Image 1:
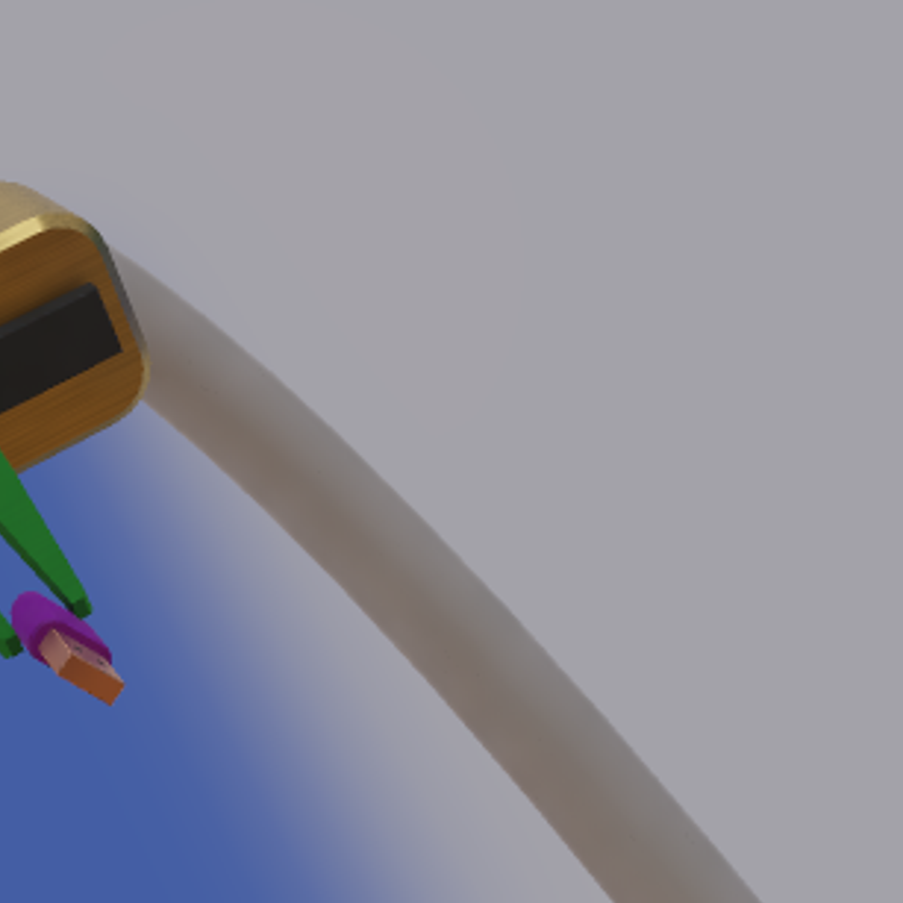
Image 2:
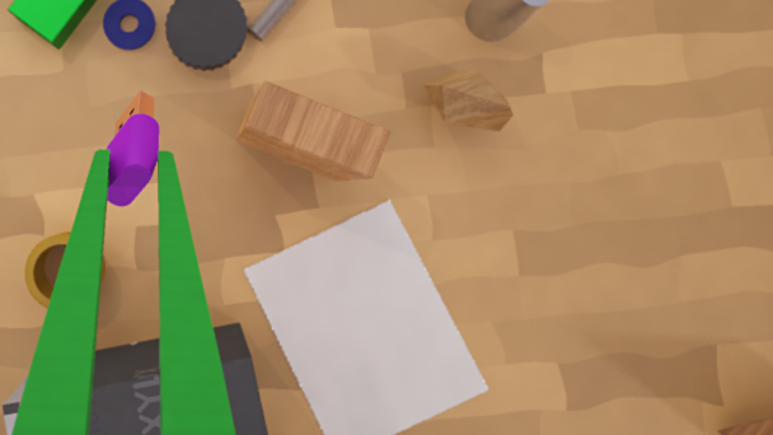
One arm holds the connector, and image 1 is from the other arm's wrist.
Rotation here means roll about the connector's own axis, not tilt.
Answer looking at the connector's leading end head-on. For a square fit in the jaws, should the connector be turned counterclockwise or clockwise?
clockwise
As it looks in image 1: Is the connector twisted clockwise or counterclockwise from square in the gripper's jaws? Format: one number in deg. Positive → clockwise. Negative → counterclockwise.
-31.0
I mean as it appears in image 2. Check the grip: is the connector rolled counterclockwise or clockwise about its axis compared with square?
clockwise
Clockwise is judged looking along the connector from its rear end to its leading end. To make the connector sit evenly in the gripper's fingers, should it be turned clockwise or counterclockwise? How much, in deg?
counterclockwise, 31.0°
